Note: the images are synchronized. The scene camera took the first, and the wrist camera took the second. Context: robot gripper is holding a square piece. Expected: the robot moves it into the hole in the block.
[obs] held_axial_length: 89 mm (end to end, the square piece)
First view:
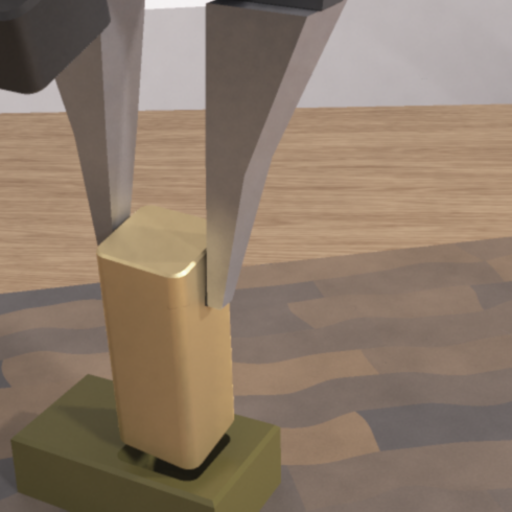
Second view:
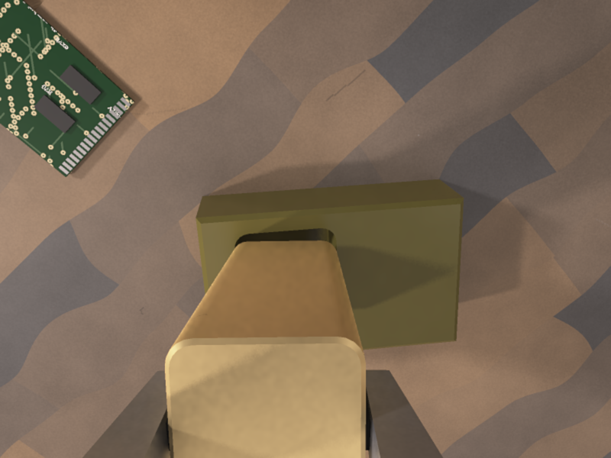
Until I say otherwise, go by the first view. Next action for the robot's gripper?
Swing the square piece's rear end 11 deg farther from the camera, pivoting on its tip. Roll it 2 deg counterclockwise, as seen from its rear end. Shift the square piece 1.6 mm left. Then guide it straight in.

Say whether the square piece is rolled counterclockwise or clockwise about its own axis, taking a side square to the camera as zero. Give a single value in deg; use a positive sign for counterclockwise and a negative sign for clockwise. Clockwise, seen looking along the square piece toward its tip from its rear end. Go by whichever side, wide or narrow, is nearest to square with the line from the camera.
-34
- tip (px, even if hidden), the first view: (177, 428)
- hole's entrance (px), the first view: (174, 446)
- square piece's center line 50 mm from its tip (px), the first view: (168, 328)
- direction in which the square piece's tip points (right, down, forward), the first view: [0.14, 0.83, 0.54]
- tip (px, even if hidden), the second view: (285, 291)
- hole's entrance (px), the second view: (287, 277)
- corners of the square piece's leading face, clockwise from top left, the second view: (235, 243), (334, 242), (334, 337), (238, 338)
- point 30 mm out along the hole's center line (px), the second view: (294, 319)
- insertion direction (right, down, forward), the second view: [-0.09, -0.33, 0.94]
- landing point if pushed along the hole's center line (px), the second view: (284, 280)
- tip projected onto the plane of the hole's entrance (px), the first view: (178, 446)
